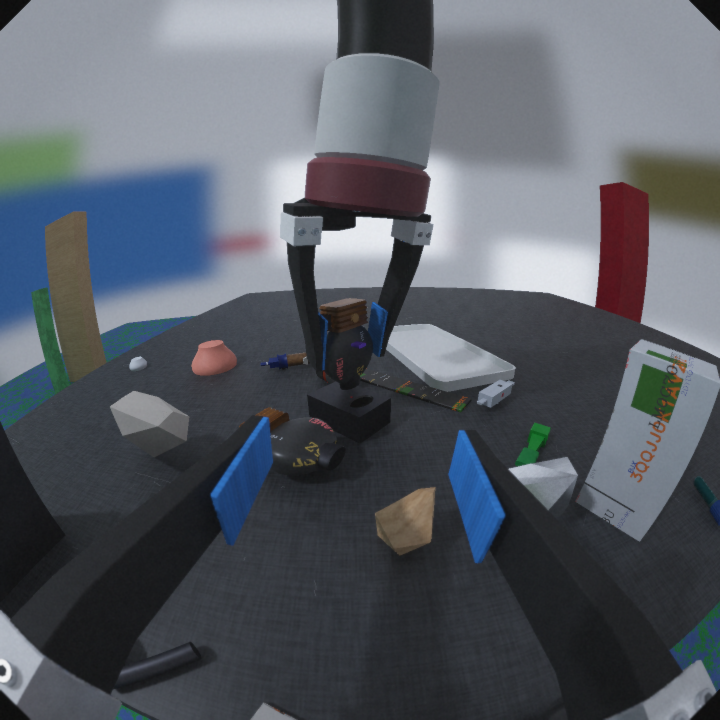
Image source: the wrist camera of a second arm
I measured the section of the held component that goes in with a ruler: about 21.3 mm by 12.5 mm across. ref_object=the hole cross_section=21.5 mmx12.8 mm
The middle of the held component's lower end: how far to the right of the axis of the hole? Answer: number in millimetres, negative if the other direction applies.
-8.3
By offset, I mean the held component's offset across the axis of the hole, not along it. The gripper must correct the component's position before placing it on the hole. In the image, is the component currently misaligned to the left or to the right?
To the left
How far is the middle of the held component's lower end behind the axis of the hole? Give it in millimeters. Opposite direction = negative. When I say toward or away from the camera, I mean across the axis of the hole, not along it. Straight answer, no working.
23.2
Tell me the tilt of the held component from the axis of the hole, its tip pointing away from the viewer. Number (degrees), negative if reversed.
1
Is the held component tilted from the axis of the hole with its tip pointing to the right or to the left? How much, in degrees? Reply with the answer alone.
Right, 3°
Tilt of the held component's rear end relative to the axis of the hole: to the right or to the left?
Left
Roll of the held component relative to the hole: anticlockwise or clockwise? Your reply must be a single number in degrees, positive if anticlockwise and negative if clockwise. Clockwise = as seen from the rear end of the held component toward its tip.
-1
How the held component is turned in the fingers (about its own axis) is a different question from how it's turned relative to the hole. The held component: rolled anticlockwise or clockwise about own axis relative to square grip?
Anticlockwise
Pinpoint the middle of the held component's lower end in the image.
(350, 385)
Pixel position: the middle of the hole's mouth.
(361, 401)
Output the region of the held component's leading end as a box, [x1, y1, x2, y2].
[340, 380, 360, 390]
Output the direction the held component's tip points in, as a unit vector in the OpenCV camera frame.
[0.07, 0.93, 0.37]
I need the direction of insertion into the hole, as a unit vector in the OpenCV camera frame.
[0.02, 0.94, 0.34]
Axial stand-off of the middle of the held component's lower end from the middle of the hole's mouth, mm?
3.1 mm
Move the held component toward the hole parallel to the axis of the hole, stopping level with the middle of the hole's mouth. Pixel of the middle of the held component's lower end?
(350, 388)
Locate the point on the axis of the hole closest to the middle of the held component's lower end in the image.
(361, 397)
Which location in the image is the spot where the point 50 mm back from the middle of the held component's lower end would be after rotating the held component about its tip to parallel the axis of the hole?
(348, 326)
